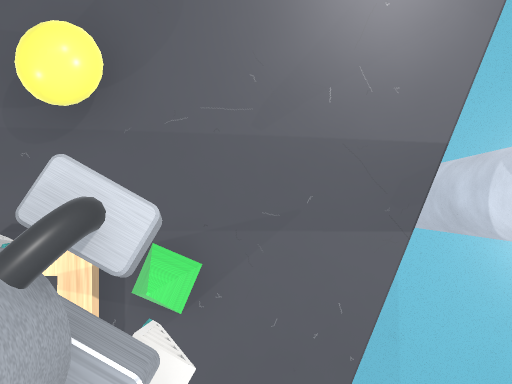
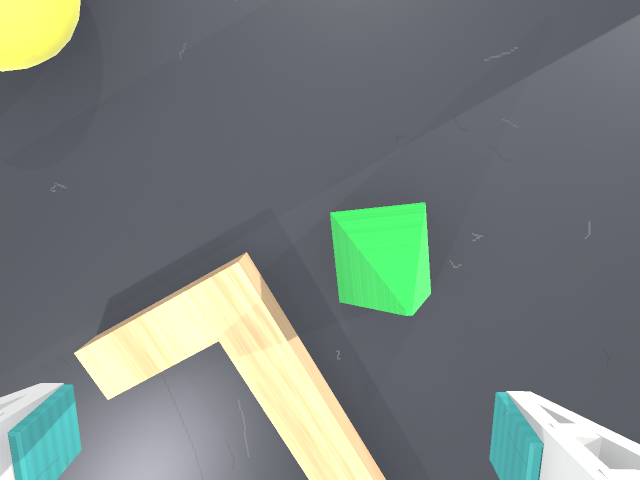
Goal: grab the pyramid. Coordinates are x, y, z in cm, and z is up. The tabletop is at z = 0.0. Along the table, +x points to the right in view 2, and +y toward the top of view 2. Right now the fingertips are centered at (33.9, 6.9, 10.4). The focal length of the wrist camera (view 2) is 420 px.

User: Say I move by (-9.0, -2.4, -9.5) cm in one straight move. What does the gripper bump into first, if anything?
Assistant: The L-shaped wooden part
